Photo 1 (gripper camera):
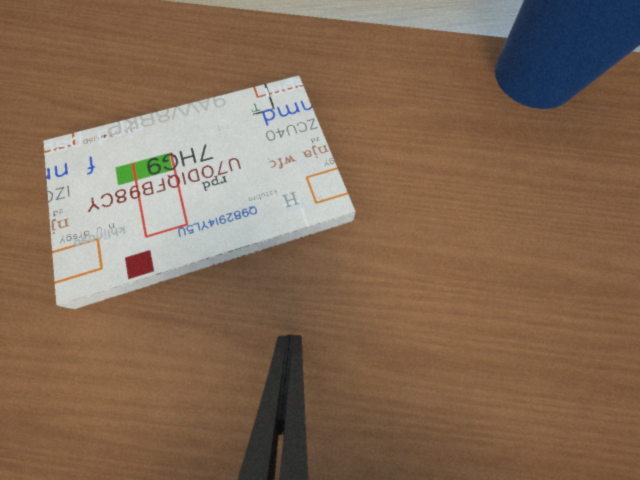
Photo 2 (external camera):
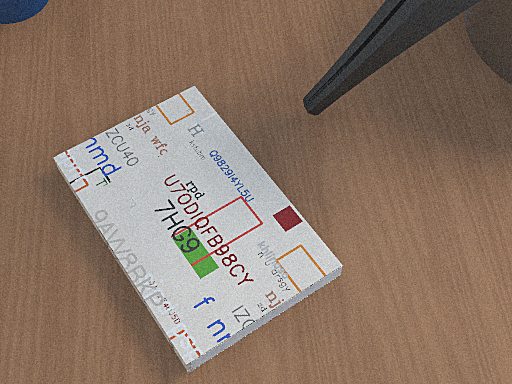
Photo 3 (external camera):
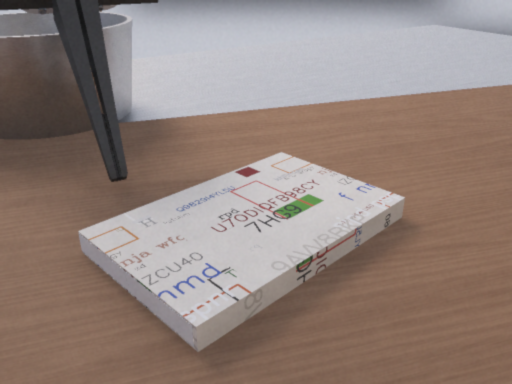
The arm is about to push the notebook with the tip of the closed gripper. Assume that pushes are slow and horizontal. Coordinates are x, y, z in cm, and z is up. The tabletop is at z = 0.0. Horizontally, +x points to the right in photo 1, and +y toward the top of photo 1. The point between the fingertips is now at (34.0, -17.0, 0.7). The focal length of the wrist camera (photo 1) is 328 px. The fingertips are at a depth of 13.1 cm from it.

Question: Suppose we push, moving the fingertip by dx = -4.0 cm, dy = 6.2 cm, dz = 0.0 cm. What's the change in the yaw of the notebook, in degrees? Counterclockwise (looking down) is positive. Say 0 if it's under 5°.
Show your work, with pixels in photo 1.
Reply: The push goes from (290, 340) to (206, 199).
In photo 1, it goes mostly up.
The center of mass is at (198, 180).
The push's line passes through the center of mass.
Pushing up, through the center of mass, slides it with almost no turn.
Answer: 0

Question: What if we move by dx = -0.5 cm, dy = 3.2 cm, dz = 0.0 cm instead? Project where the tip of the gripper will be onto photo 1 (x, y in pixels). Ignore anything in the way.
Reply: (280, 264)

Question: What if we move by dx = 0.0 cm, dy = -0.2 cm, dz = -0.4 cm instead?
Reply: (290, 347)
